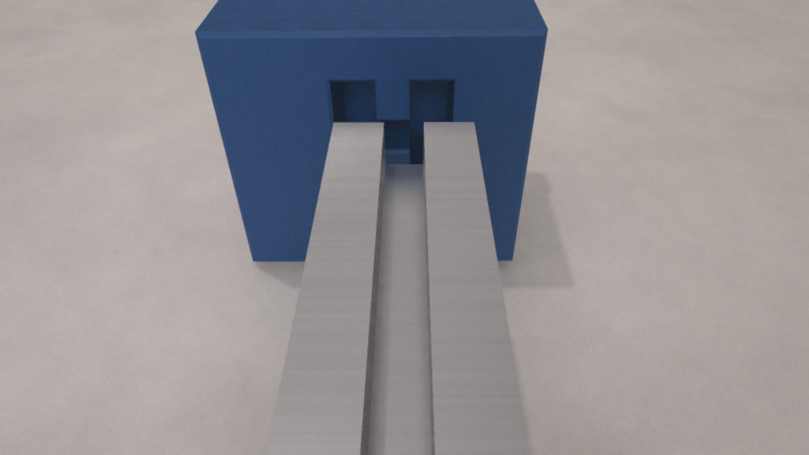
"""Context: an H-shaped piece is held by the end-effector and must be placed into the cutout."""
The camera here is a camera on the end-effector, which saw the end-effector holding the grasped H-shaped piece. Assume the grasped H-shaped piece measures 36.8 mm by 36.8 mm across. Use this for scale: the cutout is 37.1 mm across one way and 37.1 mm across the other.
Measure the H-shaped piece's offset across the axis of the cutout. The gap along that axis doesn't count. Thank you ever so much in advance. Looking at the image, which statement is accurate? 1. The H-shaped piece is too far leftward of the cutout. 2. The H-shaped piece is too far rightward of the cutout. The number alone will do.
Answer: 2
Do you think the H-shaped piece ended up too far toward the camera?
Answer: Yes
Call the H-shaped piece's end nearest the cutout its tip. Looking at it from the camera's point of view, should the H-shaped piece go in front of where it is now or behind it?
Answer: behind
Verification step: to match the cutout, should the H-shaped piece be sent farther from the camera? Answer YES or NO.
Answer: YES
